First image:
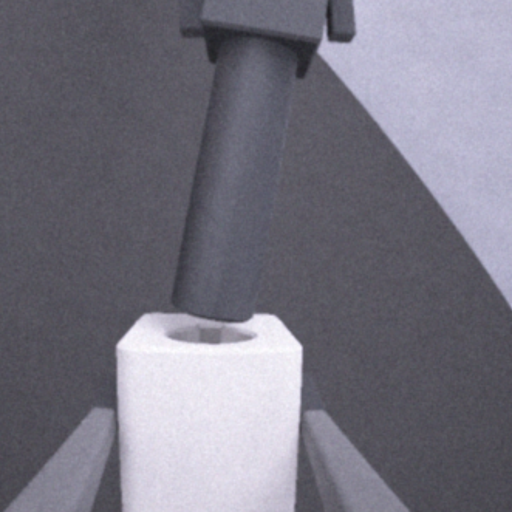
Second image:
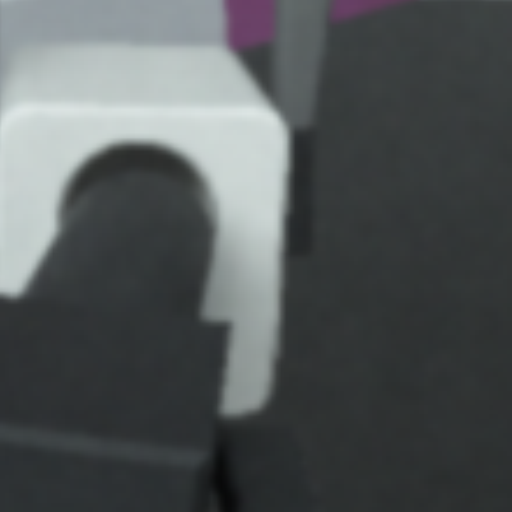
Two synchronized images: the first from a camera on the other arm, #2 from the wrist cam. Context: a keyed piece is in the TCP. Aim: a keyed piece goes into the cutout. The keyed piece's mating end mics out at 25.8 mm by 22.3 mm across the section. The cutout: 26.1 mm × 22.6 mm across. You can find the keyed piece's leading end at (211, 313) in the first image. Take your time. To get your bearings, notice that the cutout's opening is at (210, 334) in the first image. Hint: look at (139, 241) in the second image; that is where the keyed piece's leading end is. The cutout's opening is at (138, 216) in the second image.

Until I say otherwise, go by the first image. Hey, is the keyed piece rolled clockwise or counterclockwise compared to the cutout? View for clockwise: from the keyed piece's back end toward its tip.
clockwise
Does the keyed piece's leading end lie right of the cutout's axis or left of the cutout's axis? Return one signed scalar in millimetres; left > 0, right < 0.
0.0
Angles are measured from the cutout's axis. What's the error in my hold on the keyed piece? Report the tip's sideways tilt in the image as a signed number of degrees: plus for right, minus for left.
-10°
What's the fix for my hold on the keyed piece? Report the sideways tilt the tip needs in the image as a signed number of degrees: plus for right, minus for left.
10°
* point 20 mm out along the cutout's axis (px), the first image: (211, 258)
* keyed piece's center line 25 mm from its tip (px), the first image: (228, 221)
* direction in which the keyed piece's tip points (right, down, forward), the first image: [-0.18, 0.97, -0.14]
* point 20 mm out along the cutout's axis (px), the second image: (147, 259)
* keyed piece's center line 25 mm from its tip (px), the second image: (118, 295)
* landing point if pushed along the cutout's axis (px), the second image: (137, 230)
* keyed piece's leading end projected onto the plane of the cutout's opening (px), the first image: (210, 332)
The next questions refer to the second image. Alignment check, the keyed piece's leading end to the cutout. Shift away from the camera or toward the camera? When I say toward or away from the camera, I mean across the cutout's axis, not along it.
toward
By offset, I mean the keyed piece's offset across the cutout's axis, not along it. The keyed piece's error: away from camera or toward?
Away from the camera.
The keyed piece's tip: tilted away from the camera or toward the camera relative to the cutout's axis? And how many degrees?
away, 3°
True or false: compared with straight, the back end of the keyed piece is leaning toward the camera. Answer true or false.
true
